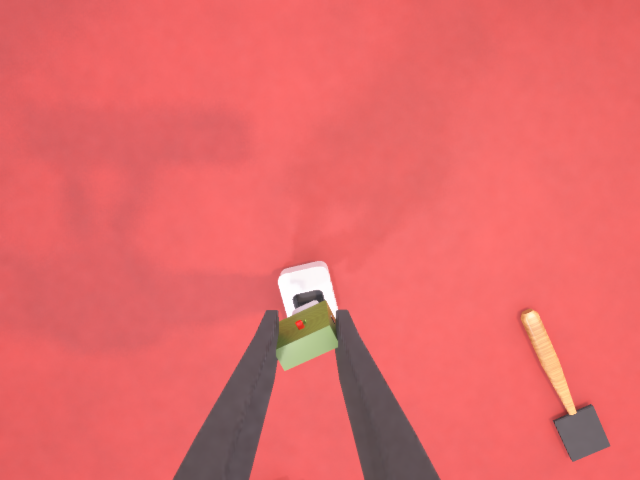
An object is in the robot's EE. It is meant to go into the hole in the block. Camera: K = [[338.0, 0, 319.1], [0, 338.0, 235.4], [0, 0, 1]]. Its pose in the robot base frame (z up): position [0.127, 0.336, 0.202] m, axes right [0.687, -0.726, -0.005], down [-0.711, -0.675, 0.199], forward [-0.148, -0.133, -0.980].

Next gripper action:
Tilt the object's tail end 2 deg left, pivoting on its tip. Roll it 12 deg clockwise, as seen from its tail end. Move the object 4 mm farther from the camera. Then push it straight in.
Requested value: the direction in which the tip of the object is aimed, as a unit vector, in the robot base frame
[-0.02, 0.03, -1.00]
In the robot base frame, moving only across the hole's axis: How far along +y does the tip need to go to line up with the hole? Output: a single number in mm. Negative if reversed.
-3
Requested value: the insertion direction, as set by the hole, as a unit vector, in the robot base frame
[0.00, 0.00, -1.00]
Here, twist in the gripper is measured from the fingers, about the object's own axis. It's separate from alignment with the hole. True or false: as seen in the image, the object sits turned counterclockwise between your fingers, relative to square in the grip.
True
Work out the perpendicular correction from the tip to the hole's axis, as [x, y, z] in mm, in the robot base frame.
[-2.9, -2.8, 0.0]
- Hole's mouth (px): (308, 300)
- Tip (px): (306, 310)
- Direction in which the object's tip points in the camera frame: [-0.03, -0.20, 0.98]
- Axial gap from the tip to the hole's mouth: 25 mm
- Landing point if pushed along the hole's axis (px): (308, 294)
